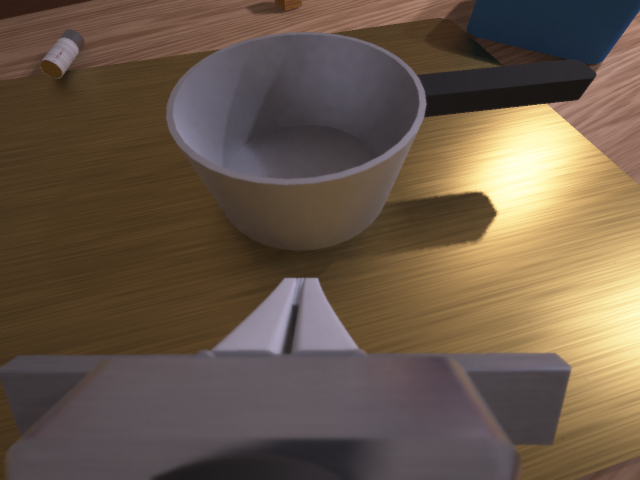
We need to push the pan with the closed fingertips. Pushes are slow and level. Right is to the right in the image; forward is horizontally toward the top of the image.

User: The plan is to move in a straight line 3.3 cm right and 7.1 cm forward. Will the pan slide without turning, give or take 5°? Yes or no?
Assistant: No

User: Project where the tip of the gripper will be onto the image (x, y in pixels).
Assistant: [366, 172]

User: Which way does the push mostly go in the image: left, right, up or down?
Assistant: up

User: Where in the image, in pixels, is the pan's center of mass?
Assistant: [310, 149]

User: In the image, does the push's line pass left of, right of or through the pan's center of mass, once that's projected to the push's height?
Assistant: Right of it
